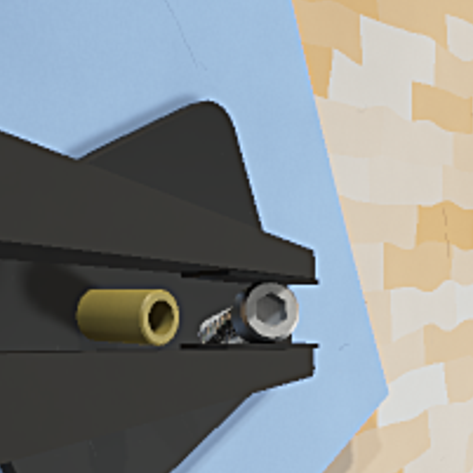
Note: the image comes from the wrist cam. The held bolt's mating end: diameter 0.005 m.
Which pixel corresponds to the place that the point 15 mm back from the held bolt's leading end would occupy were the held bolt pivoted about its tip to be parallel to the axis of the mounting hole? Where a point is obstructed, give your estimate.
(291, 338)
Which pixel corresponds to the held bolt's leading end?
(214, 334)
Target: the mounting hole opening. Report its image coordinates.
(161, 317)
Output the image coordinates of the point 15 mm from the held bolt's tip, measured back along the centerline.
(242, 322)
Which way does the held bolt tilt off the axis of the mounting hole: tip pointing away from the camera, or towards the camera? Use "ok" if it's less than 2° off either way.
away
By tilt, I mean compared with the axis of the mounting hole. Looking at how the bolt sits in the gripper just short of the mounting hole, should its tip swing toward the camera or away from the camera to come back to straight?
Its tip should swing 33° toward the camera.
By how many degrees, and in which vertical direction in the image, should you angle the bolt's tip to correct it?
8° up
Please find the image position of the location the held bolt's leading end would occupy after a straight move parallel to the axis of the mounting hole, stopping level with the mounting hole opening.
(157, 331)
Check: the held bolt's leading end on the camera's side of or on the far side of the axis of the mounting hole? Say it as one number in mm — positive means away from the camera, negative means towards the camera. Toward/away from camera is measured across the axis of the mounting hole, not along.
-0.8
